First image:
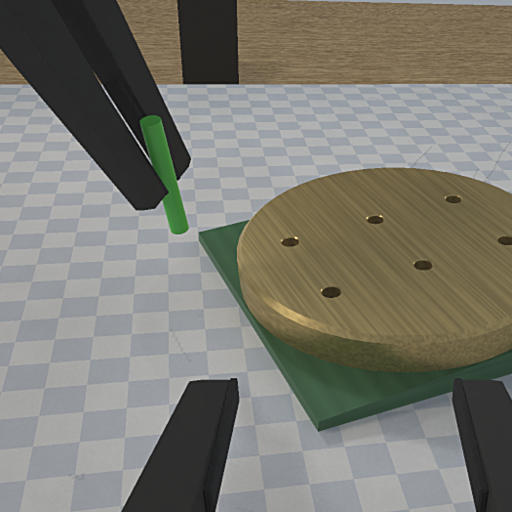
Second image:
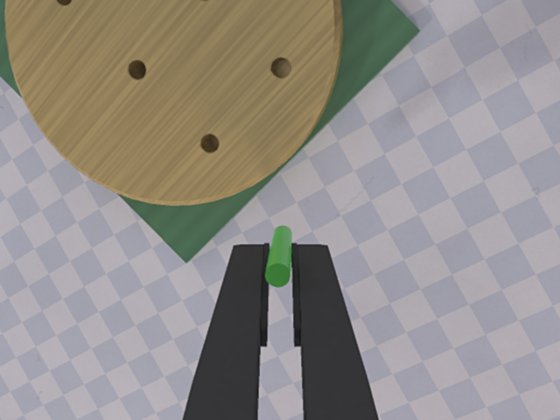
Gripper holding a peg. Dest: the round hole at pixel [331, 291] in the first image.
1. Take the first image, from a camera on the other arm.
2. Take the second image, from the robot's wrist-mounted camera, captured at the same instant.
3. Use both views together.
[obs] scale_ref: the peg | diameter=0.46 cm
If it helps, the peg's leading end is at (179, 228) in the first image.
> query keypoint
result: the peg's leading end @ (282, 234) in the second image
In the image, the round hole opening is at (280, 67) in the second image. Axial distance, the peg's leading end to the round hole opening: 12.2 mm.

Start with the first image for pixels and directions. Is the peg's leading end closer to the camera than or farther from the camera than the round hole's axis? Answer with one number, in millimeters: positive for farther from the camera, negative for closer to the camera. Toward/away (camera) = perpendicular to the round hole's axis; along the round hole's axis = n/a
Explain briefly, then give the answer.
Tip at (179, 228), round hole at (331, 291)
Gap along the axis ≈ 12.2 mm
Pushed straight in, it lands at (187, 269)
Its miss has a component of 36.0 px farther from the camera
Scale that way ≈ 2.22 px/mm
Offset = 36.0 / 2.22 = 16.2 mm
So: 16.2

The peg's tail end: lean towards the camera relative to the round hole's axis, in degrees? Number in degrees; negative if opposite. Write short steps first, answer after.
If it were straight, the peg would be seen about 61° from end-on
It's seen about 54° from end-on
Its tail end leans 61 - 54 = 7° closer to the camera, so its tip points farther from the camera
So: 7
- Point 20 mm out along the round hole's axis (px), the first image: (329, 220)
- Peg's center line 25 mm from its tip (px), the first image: (155, 139)
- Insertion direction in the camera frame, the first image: [0.01, 0.78, 0.62]
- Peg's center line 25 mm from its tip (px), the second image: (278, 267)
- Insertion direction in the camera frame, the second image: [0.17, -0.20, 0.96]
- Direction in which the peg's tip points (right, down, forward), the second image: [0.03, -0.19, 0.98]
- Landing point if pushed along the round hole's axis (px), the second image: (290, 222)

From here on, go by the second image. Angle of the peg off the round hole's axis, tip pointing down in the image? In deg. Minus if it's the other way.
1
